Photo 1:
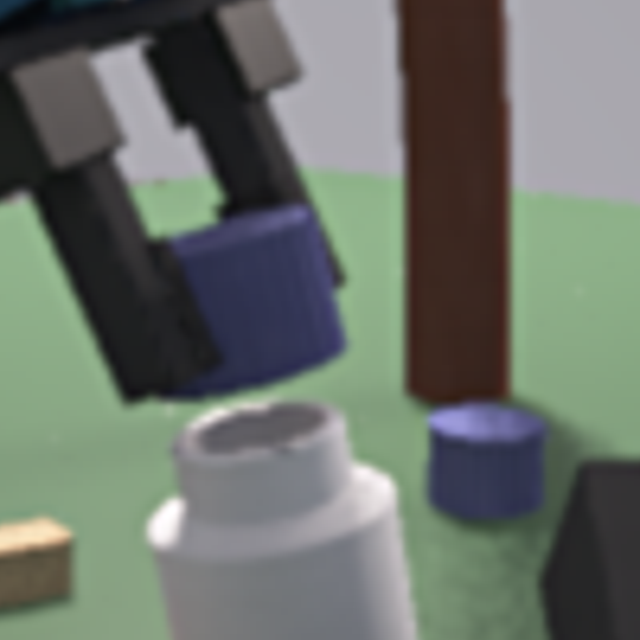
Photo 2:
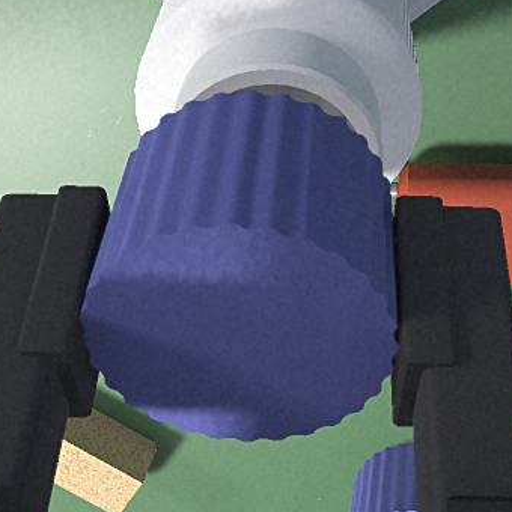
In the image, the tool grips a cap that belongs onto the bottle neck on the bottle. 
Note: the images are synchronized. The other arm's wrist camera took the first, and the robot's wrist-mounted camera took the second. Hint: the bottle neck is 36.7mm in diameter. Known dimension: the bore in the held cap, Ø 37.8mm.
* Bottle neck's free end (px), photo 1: [255, 427]
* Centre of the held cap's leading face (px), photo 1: [250, 370]
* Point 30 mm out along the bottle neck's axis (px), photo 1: [228, 288]
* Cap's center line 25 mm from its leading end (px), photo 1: [219, 253]
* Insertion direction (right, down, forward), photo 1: [0.20, 0.93, 0.30]
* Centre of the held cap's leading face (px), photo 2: [257, 204]
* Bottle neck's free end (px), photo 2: [273, 165]
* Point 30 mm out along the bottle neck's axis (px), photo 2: [263, 278]
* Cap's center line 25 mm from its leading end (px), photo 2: [242, 321]
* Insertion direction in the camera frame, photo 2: [0.01, -0.55, 0.83]
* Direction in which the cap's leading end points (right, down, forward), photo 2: [0.03, -0.63, 0.78]
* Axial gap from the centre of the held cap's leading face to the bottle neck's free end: 11.9 mm
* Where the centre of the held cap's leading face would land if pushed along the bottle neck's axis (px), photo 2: [261, 164]
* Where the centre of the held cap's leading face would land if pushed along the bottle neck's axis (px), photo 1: [260, 424]
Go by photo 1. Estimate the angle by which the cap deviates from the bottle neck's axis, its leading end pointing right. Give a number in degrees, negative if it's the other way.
4
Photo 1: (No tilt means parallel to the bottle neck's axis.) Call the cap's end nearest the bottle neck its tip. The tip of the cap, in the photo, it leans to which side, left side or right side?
right
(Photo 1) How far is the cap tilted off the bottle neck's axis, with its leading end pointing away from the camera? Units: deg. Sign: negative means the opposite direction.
-4
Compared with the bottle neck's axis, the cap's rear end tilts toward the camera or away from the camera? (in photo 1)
Away
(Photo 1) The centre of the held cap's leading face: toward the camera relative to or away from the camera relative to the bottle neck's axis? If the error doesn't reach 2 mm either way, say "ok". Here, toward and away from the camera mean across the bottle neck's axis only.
ok
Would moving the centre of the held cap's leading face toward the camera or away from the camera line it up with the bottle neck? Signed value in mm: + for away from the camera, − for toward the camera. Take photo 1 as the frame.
-1.6
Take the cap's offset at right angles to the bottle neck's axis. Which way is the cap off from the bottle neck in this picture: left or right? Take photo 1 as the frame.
right
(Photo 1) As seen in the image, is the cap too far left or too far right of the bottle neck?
Too far right
